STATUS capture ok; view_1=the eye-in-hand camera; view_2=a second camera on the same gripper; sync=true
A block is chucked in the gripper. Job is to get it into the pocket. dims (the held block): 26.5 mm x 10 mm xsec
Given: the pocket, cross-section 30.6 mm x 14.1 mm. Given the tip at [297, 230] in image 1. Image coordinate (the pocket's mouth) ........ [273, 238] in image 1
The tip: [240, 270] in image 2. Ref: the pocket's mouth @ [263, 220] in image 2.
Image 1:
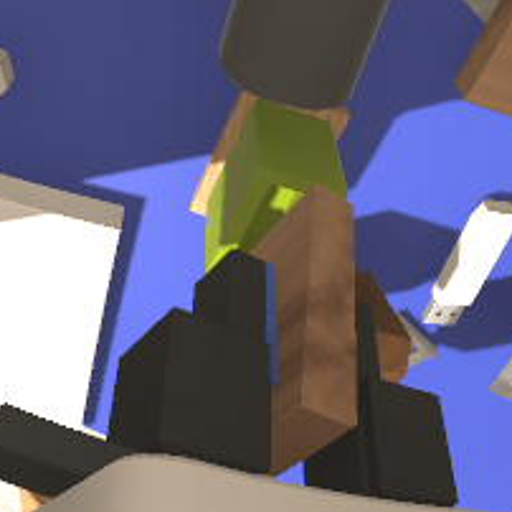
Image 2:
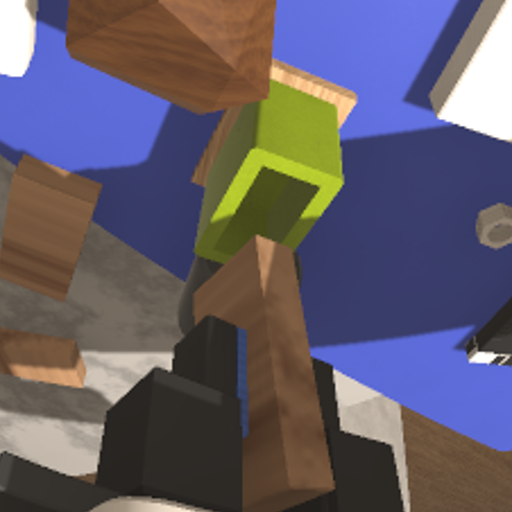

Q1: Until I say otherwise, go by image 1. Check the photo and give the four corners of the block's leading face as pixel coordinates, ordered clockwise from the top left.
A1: [315, 182], [350, 204], [282, 273], [248, 254]
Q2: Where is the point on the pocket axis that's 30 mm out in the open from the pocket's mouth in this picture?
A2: [283, 337]
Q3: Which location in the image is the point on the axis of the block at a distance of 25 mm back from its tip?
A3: [290, 312]
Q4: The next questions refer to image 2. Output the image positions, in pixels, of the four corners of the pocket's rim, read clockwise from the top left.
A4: [262, 165], [321, 187], [264, 266], [212, 249]
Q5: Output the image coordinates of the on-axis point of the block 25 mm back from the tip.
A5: [250, 364]
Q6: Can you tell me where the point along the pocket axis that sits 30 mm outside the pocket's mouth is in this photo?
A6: [256, 327]
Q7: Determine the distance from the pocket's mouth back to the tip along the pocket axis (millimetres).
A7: 7.8
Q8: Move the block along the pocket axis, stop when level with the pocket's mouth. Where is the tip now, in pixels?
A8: [242, 246]
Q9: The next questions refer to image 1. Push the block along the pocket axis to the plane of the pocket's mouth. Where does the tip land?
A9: [294, 207]
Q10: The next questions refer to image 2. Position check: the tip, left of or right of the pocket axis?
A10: Left
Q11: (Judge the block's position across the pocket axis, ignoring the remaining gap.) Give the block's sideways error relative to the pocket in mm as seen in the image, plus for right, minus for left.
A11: -4.4 mm
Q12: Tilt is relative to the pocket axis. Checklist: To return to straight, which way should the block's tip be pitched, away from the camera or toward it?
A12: The tip should be pitched 3° away from the camera.
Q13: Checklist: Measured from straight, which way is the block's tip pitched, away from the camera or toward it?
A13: The tip is pitched 3° toward the camera.
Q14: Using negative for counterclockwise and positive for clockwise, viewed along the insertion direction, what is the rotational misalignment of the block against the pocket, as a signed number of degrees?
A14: +12°
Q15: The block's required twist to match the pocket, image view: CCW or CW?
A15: CCW
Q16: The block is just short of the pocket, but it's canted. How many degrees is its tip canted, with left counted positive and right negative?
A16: +9°
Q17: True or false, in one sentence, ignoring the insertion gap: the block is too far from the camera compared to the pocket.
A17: True, it is too far from the camera.
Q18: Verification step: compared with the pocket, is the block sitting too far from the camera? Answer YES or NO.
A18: YES
